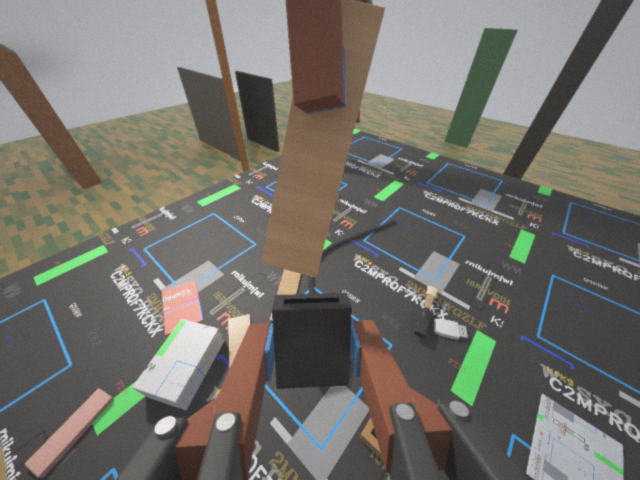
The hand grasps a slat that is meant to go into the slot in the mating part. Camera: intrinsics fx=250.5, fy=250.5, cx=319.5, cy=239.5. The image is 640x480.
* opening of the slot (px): [311, 300]
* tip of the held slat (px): [289, 269]
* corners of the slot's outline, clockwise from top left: [284, 298], [338, 297], [340, 302], [283, 303]
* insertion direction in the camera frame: [0.00, 0.96, 0.28]
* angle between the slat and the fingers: 18°
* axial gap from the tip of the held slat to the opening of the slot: 14.3 mm
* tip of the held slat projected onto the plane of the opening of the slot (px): [290, 298]

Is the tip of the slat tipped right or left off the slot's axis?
left

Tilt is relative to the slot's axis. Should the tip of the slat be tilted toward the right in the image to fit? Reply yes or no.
yes

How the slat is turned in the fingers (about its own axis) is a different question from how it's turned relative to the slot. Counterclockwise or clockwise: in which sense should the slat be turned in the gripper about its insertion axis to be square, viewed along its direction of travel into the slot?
Clockwise

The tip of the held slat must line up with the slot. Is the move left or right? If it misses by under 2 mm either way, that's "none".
right

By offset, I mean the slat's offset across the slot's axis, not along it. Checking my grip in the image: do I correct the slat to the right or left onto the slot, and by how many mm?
Right, 9.5 mm

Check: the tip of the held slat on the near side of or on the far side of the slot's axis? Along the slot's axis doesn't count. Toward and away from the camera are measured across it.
far side

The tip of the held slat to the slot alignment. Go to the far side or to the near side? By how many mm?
near side, 2.2 mm

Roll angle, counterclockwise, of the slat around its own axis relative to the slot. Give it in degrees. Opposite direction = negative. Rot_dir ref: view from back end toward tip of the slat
-9

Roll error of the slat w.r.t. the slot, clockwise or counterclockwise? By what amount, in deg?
clockwise, 9°
